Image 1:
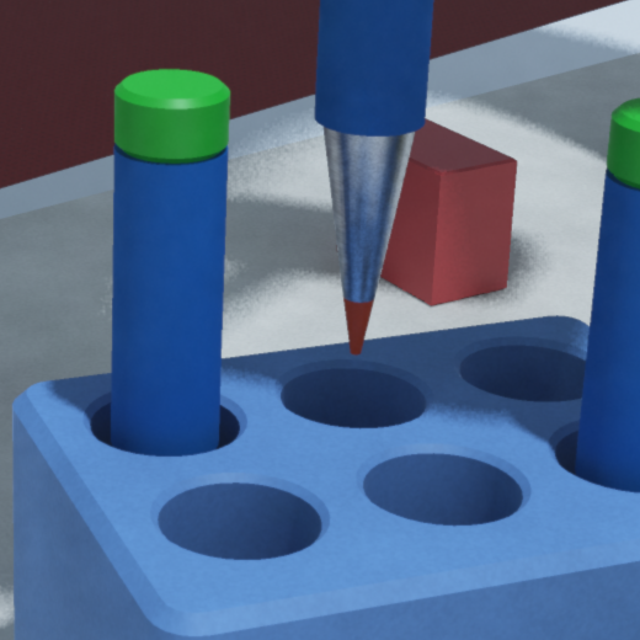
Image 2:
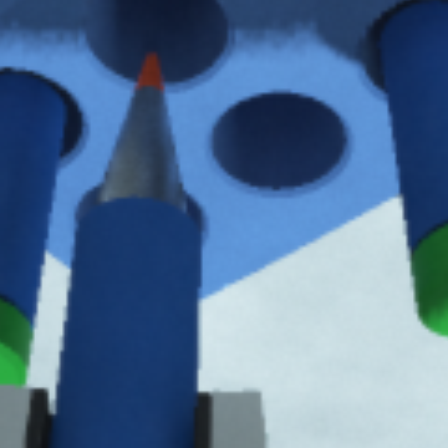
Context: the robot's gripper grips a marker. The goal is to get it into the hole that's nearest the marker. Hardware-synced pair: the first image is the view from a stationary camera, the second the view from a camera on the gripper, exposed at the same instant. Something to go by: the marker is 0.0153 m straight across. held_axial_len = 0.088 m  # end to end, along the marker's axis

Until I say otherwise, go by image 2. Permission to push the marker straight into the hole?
Yes. It's lined up and straight, so guide it straight in.
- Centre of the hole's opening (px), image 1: (353, 392)
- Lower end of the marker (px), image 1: (355, 352)
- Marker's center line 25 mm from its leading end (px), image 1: (365, 190)
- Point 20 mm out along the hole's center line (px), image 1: (361, 265)
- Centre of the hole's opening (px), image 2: (155, 34)
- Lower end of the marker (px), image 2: (152, 57)
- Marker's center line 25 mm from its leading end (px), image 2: (142, 180)
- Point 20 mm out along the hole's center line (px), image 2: (148, 126)
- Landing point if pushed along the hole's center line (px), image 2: (154, 31)
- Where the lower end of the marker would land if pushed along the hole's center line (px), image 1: (353, 390)
